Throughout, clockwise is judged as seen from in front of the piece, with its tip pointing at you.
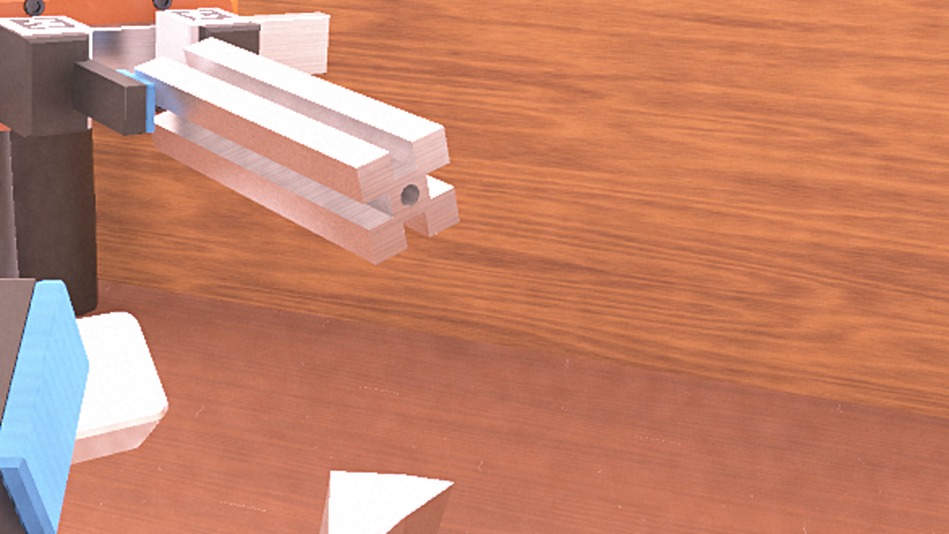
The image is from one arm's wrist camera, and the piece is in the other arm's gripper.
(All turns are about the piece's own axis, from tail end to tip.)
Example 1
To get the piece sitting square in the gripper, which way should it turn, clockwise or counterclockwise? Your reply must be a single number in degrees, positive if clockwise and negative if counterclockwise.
17
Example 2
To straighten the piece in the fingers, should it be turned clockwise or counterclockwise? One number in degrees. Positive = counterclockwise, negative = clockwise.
-17
